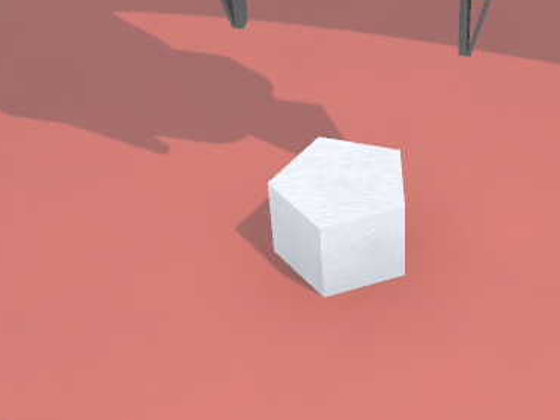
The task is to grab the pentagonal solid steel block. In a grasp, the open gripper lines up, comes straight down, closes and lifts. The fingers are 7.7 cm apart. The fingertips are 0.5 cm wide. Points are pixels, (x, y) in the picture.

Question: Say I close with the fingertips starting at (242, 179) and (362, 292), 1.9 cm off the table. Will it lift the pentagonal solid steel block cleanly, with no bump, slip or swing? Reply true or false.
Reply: true
